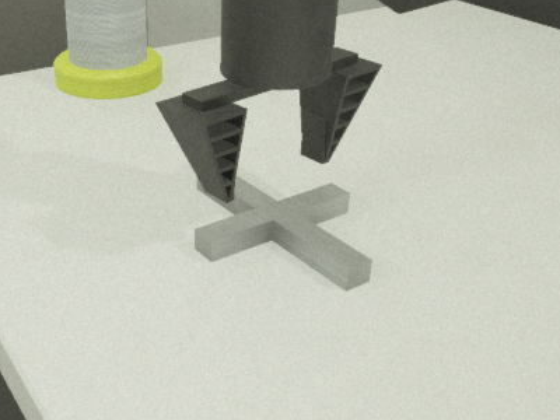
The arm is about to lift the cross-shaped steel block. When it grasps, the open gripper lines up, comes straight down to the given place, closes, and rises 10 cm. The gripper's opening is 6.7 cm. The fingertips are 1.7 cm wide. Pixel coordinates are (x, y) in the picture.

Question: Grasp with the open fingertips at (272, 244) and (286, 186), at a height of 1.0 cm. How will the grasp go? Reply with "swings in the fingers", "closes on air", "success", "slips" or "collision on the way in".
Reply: success
